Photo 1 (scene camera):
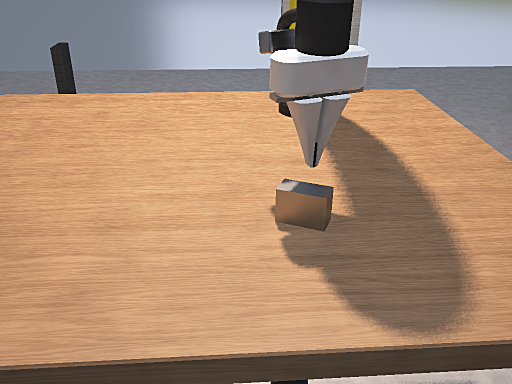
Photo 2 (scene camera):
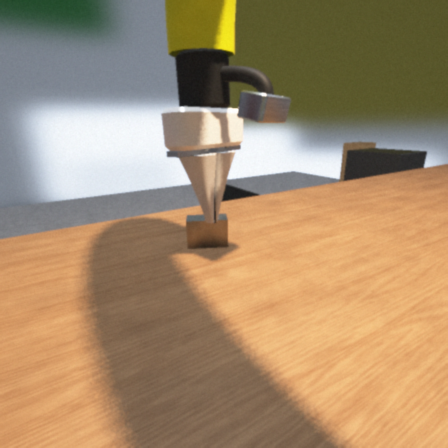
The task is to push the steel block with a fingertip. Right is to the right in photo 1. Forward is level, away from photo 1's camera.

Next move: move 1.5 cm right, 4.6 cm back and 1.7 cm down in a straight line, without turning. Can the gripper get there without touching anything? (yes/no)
no
